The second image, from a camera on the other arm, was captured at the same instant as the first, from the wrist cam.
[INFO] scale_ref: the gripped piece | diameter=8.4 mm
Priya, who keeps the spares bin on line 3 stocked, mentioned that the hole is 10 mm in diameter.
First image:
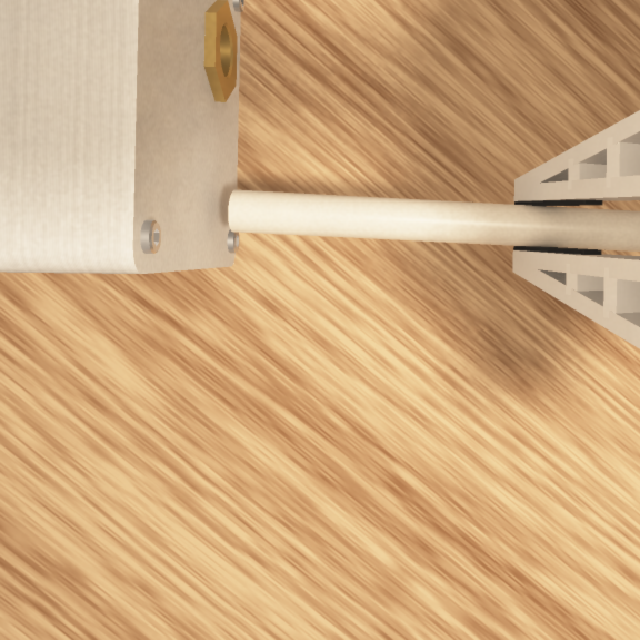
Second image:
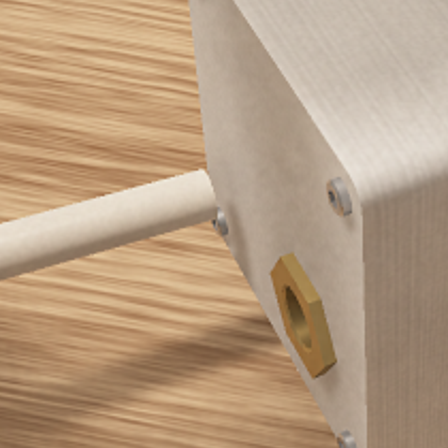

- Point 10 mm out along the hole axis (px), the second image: (233, 342)
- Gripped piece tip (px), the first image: (234, 210)
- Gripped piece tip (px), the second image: (208, 194)
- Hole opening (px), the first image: (226, 51)
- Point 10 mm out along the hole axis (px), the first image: (279, 53)
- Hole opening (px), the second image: (296, 318)

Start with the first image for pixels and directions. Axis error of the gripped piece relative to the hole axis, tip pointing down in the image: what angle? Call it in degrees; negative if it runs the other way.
-1.5
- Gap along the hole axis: 1.7 mm
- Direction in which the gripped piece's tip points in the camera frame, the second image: [0.86, -0.24, 0.44]

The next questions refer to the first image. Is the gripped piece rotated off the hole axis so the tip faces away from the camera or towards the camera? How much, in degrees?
Away, 2.9 degrees

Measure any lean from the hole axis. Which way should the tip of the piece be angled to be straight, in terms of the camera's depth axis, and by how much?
Toward the camera, 2.9°
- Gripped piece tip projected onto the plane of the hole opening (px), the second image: (218, 190)
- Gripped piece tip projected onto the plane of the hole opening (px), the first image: (225, 210)
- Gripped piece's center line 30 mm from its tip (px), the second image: (18, 247)

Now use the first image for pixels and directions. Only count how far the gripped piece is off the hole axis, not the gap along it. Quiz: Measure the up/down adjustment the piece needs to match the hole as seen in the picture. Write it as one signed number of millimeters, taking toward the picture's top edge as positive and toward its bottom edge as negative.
+31.4 mm
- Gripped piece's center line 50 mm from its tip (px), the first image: (485, 223)

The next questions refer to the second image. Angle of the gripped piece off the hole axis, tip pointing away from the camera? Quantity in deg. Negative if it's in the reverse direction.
0.8
